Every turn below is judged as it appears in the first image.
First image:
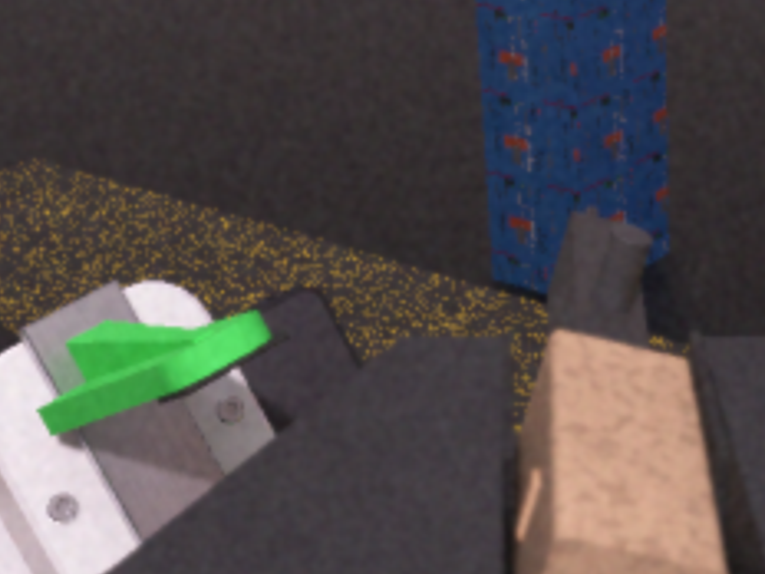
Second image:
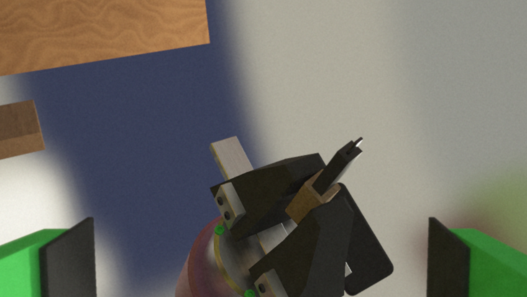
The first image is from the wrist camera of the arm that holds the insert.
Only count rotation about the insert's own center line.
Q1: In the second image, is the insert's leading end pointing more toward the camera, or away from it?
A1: Toward
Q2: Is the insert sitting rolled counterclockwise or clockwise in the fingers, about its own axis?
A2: Clockwise
